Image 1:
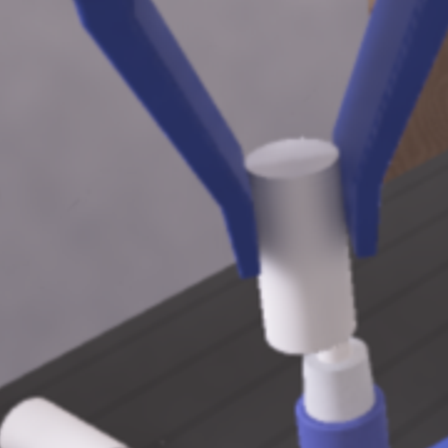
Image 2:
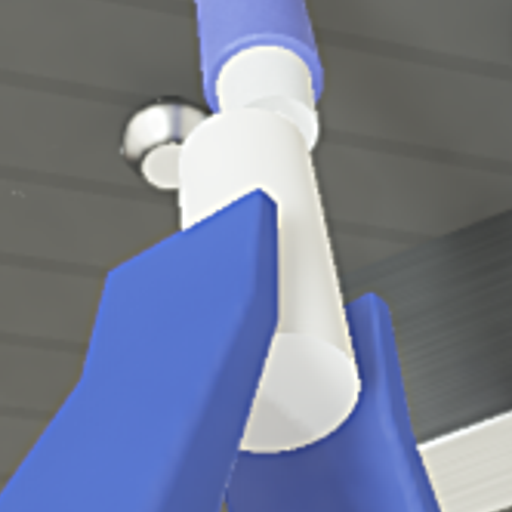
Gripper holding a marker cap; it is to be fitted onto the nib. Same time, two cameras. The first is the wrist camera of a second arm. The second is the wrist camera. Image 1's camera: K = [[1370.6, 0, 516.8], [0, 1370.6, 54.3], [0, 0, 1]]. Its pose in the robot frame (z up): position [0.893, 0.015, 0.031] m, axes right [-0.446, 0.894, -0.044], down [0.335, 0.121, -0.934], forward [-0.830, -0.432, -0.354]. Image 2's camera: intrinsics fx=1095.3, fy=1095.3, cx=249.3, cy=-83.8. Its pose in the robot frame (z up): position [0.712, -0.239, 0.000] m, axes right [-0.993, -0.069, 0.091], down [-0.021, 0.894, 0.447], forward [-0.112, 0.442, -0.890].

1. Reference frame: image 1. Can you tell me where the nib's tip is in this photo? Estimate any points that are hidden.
(331, 320)
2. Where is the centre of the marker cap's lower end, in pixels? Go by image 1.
(311, 330)
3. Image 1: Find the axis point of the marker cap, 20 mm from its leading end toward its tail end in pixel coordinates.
(301, 245)
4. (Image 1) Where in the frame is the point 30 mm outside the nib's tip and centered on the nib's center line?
(318, 192)
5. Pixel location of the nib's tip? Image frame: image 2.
(278, 168)
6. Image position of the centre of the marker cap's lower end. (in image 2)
(244, 160)
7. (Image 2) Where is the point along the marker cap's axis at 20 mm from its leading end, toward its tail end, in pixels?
(258, 263)
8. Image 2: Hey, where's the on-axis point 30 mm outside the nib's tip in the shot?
(307, 334)
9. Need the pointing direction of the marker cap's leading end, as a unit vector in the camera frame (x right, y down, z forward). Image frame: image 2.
[-0.09, -0.45, 0.89]
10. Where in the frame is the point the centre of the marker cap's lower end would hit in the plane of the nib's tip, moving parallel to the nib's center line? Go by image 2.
(244, 159)
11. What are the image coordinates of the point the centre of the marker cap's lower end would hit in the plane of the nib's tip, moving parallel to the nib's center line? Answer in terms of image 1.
(311, 331)
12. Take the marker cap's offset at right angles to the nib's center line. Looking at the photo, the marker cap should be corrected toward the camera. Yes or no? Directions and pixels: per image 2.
No
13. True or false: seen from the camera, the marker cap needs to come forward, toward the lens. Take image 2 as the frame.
False
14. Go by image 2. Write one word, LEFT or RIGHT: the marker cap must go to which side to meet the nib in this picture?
RIGHT
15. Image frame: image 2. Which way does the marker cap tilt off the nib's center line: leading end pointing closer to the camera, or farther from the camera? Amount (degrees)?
0°
